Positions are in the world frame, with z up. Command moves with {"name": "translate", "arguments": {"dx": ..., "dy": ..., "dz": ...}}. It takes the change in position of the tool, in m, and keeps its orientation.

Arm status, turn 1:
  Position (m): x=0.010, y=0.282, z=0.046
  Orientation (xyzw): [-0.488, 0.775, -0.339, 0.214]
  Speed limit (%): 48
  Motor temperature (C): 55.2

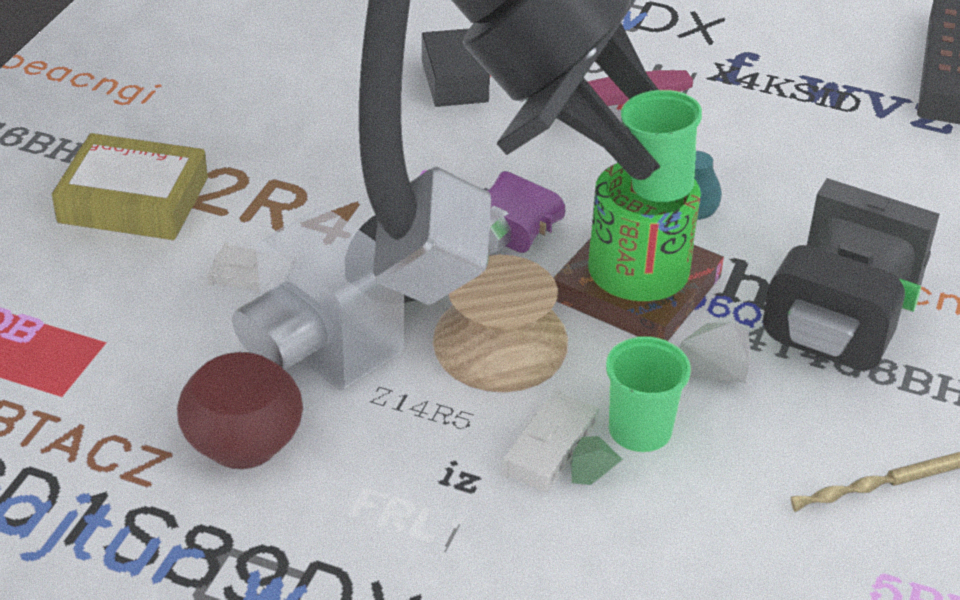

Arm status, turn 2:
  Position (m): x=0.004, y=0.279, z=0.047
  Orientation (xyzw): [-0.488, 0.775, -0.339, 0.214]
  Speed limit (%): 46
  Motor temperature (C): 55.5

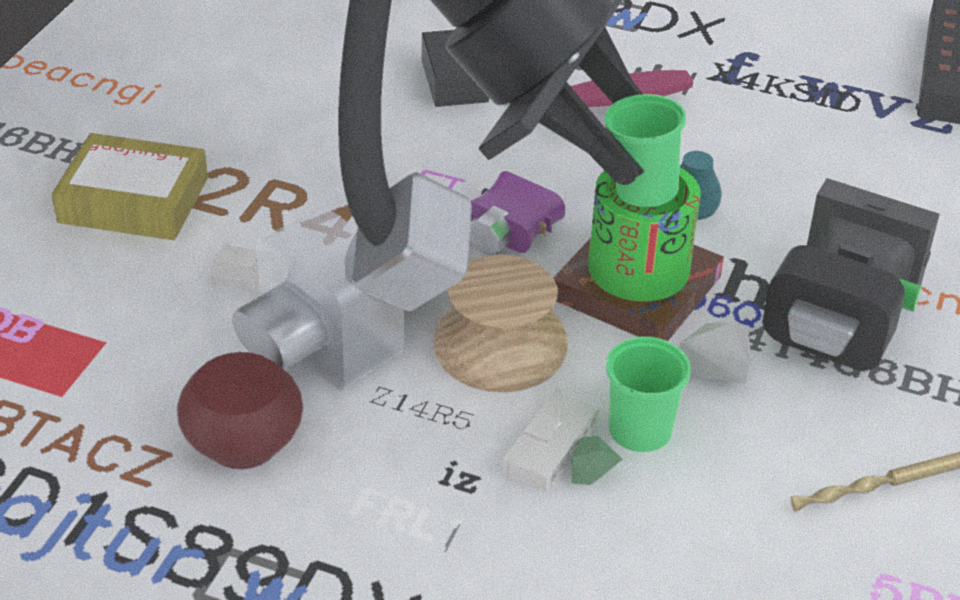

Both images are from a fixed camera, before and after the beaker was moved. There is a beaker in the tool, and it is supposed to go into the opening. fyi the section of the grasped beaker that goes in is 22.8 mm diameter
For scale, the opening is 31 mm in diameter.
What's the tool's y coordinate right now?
0.279 m

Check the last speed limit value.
46%

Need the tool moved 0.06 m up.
{"name": "translate", "arguments": {"dx": 0.000, "dy": 0.000, "dz": 0.060}}

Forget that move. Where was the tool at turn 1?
x=0.010, y=0.282, z=0.046
